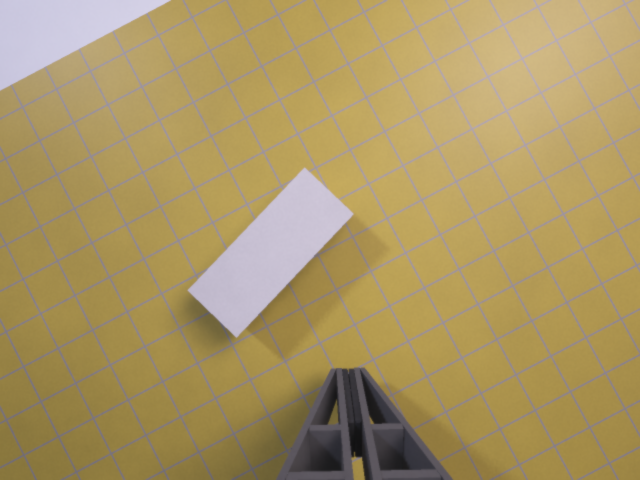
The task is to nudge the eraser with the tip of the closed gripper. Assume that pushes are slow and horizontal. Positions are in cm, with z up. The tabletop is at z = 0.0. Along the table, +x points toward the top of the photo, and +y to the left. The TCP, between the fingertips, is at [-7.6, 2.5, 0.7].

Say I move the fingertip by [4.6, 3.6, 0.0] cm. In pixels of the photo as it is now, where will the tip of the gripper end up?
[231, 236]

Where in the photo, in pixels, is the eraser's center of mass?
[273, 251]

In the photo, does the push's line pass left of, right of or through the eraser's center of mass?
Left of it

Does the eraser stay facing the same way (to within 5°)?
No.

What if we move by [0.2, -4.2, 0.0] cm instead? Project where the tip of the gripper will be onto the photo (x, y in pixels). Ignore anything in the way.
[484, 377]

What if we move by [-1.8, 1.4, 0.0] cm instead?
[303, 443]

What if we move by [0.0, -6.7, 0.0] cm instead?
[567, 384]
